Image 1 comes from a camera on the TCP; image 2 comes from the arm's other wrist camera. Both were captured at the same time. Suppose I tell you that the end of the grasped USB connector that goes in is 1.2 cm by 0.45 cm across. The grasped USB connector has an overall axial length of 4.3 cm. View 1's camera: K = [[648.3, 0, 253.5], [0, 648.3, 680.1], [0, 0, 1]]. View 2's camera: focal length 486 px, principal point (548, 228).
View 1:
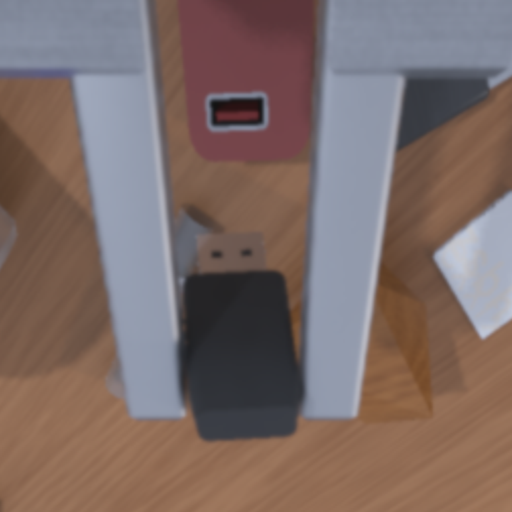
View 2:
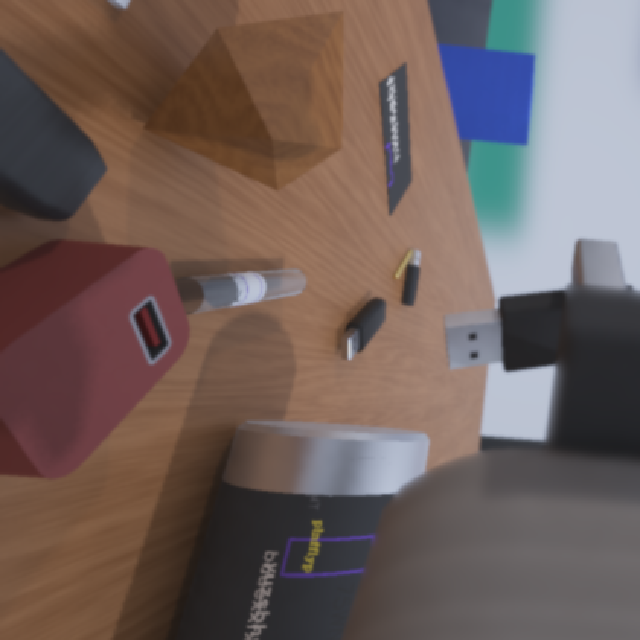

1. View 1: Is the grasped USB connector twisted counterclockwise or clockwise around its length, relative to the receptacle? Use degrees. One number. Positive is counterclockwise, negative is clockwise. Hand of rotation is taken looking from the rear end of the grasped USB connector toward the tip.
-2
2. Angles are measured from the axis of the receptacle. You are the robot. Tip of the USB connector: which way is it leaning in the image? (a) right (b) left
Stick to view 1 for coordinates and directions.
b
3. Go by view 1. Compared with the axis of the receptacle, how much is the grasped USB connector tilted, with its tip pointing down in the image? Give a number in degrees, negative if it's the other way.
-13
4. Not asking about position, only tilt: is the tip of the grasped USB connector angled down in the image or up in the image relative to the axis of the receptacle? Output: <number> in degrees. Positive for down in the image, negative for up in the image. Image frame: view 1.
-13
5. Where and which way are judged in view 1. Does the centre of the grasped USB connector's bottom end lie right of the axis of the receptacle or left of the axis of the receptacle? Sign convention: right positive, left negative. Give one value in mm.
-1
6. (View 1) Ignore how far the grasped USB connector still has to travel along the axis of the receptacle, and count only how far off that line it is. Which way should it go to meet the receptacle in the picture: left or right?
Right
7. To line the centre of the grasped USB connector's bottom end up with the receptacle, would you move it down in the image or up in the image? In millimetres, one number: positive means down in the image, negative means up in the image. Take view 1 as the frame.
-5
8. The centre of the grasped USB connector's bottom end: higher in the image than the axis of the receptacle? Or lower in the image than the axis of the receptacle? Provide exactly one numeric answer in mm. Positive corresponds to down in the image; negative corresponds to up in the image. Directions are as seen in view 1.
5
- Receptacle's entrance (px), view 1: (237, 112)
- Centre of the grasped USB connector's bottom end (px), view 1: (229, 244)
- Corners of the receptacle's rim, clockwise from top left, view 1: (209, 98), (264, 96), (264, 125), (211, 127)
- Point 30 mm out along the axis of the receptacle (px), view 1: (235, 157)
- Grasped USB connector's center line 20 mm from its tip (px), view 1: (237, 322)
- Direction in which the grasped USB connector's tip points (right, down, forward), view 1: [-0.08, -0.93, 0.37]
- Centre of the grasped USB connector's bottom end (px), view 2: (446, 342)
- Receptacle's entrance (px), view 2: (151, 330)
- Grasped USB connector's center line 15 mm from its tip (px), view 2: (514, 333)
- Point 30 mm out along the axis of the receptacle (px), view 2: (300, 343)
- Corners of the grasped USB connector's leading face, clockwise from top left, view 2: (443, 314), (448, 355), (448, 370), (444, 327)
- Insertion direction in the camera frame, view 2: [-0.99, -0.10, -0.03]
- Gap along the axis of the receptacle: 59 mm
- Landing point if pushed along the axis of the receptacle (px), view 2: (168, 318)
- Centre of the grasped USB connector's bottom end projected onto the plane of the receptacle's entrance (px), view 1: (235, 137)
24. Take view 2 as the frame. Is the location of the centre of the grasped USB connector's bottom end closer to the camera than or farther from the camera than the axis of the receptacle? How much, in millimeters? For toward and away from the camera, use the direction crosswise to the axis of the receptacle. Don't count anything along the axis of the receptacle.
4 mm farther
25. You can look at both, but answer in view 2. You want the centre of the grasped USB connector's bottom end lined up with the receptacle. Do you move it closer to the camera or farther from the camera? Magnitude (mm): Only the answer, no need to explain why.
4 mm closer
